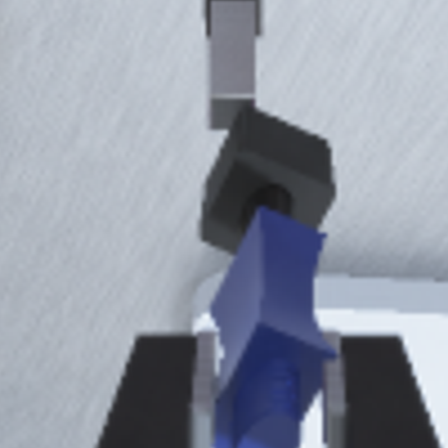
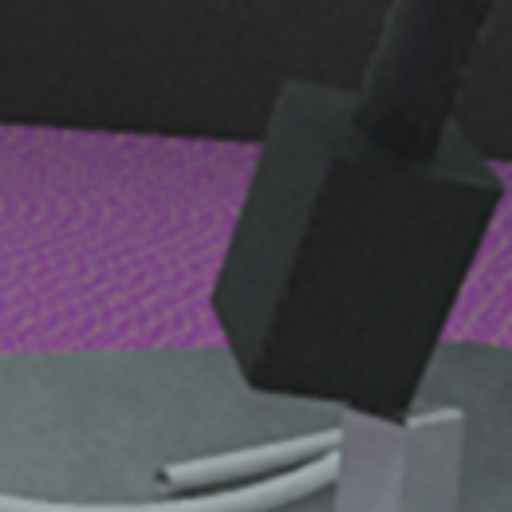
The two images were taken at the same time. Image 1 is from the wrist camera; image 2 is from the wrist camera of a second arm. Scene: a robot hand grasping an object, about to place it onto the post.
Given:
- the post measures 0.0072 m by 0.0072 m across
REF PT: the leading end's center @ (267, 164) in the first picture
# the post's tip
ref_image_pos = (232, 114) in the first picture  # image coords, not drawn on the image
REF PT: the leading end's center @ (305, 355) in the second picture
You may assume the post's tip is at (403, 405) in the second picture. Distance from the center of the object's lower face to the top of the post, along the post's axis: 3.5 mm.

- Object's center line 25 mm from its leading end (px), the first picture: (266, 226)
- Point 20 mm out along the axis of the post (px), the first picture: (231, 204)
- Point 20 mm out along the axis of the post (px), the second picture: (425, 166)
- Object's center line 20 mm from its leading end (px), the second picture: (389, 142)
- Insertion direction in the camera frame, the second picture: [-0.04, 0.96, 0.29]
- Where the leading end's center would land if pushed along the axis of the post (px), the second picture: (302, 395)
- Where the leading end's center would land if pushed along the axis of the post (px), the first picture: (266, 149)
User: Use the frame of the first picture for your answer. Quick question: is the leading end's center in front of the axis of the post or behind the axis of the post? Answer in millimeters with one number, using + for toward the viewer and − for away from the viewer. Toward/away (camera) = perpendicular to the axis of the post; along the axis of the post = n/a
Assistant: -6.8
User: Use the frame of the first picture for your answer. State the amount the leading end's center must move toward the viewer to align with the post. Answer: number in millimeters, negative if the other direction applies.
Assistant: 6.8
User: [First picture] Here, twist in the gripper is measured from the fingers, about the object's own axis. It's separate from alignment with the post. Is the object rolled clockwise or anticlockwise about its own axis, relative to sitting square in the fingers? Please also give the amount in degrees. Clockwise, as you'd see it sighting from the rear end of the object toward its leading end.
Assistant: 25° clockwise
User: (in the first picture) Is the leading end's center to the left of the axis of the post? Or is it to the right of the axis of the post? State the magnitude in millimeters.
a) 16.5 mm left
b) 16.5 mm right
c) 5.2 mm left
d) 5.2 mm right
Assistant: d
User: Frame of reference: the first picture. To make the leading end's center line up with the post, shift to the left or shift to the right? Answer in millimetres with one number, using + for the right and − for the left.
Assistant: -5.2
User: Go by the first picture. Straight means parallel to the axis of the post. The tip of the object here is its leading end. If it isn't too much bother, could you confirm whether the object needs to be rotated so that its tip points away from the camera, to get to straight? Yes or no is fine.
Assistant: No
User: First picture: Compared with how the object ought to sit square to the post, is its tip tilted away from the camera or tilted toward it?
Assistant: Away from the camera
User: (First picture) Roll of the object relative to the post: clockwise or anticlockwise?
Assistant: Clockwise
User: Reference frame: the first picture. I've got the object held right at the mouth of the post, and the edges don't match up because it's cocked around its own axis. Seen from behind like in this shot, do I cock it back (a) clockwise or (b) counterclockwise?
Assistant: b
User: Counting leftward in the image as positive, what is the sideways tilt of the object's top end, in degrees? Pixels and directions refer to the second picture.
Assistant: -16°
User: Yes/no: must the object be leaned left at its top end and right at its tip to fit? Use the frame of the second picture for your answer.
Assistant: yes
